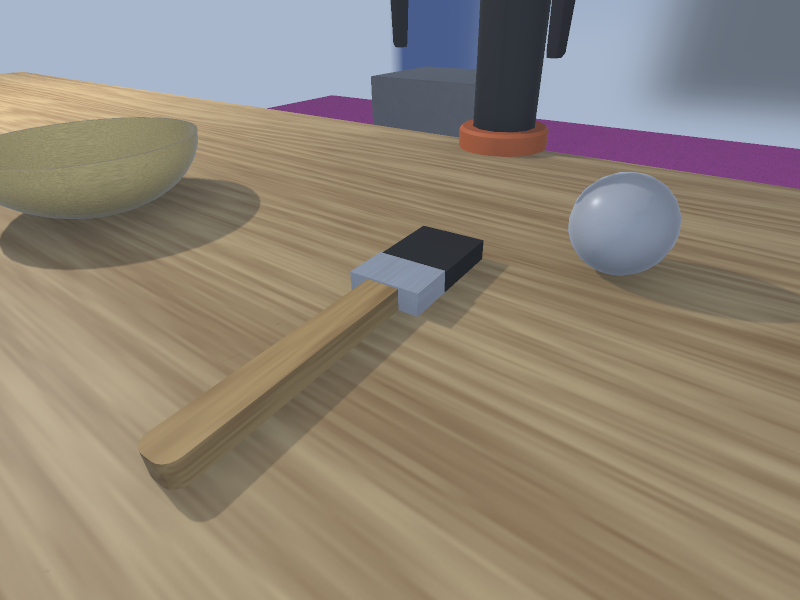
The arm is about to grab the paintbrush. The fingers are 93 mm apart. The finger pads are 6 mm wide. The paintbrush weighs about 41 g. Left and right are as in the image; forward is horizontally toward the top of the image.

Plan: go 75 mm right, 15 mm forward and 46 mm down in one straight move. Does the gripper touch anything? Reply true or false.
false
